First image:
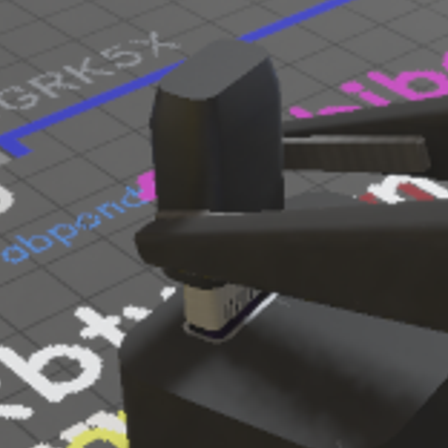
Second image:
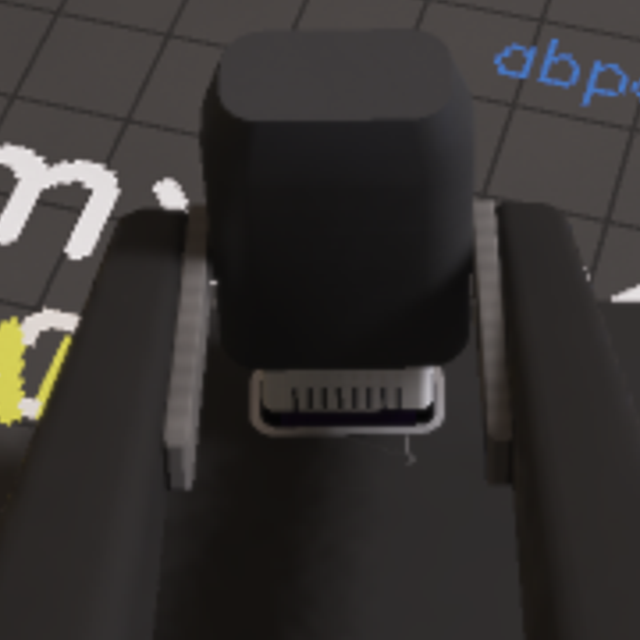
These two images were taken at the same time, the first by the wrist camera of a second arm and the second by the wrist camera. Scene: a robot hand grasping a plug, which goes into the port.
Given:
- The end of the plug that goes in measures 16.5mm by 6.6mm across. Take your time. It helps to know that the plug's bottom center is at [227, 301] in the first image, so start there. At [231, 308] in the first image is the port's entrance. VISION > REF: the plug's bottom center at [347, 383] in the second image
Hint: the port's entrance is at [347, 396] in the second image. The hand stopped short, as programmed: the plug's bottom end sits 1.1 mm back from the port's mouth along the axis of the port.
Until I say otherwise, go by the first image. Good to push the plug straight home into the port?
No. Move the plug 0.6 mm right. Then push it straight in.
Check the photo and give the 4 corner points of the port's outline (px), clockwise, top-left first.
[184, 328], [242, 276], [277, 289], [220, 342]
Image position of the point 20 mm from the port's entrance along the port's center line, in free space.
[226, 208]
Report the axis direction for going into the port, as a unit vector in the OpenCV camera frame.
[0.00, 0.82, 0.57]
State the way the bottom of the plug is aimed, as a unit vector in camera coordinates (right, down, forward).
[0.00, 0.82, 0.57]
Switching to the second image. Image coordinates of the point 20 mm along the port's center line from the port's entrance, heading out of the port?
[342, 269]
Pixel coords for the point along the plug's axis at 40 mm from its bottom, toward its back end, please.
[336, 108]
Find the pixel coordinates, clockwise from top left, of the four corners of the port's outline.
[260, 367], [434, 364], [436, 425], [258, 428]
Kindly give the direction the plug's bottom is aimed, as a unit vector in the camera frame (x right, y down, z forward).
[0.01, 0.67, 0.74]
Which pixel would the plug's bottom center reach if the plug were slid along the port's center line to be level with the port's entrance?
[347, 389]
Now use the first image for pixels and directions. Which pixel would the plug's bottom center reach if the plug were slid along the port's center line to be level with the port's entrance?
[228, 306]
